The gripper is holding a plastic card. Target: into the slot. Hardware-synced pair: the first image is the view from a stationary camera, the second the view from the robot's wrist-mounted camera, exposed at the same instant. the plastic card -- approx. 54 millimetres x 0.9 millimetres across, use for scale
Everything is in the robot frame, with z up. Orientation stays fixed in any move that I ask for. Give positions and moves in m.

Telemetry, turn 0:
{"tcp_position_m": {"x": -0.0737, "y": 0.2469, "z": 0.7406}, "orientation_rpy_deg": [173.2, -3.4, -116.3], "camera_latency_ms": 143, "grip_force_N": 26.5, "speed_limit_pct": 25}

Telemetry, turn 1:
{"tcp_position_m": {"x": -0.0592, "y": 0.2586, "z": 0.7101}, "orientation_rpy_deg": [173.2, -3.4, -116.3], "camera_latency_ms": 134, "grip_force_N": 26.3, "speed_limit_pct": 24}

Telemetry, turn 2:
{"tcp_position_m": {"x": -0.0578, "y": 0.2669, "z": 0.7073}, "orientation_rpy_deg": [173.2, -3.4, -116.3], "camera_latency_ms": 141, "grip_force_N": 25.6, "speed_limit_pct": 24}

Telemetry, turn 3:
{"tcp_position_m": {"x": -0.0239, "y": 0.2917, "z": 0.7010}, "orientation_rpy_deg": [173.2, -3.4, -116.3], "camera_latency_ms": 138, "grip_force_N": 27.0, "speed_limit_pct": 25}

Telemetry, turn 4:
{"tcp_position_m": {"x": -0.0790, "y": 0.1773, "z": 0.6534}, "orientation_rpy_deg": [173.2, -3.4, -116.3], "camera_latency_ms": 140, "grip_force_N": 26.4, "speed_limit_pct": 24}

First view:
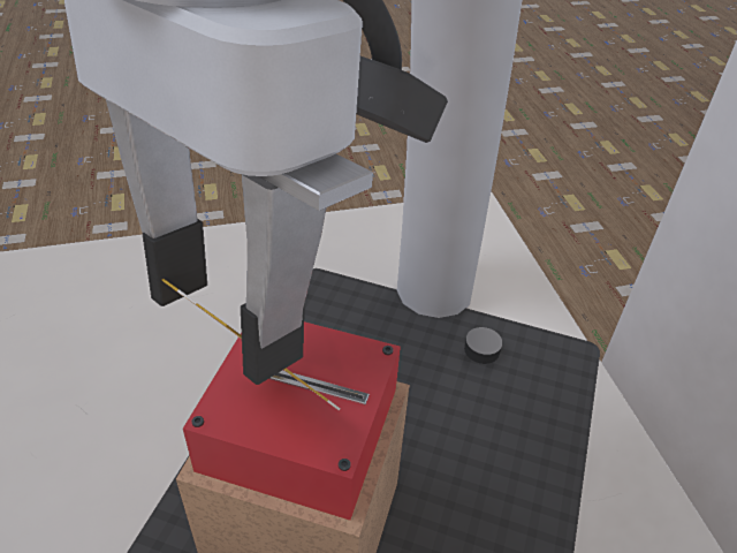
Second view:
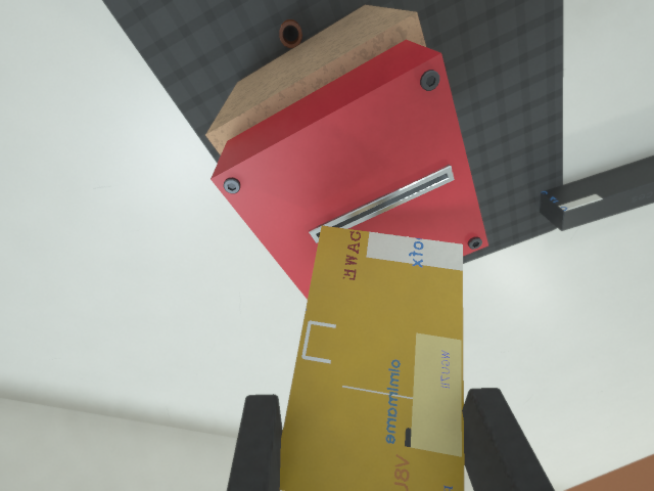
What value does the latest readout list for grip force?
26.4 N

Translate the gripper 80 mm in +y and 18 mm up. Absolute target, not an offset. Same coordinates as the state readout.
{"x": -0.0790, "y": 0.2573, "z": 0.6714}

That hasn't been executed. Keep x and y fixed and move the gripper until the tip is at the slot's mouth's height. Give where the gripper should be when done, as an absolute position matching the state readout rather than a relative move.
{"x": -0.0790, "y": 0.1773, "z": 0.6448}
